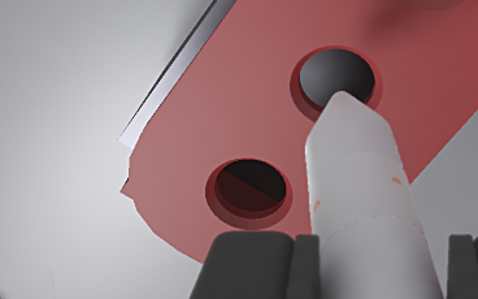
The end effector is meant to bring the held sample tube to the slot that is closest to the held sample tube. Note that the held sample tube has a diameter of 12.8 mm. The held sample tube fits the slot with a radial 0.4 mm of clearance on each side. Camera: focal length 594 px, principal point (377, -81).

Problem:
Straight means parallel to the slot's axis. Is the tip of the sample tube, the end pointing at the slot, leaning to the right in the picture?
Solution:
No

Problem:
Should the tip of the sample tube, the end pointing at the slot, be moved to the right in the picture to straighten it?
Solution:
Yes

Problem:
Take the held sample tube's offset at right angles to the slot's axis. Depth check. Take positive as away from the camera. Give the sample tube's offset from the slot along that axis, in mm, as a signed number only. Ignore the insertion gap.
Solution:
-3

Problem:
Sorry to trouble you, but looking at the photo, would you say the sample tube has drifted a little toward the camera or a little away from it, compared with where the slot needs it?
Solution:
toward

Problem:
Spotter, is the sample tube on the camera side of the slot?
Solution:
Yes

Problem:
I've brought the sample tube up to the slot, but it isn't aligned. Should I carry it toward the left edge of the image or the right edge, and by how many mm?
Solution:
The left edge, 1 mm

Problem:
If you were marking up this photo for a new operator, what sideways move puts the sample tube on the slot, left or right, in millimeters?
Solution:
Left, 1 mm
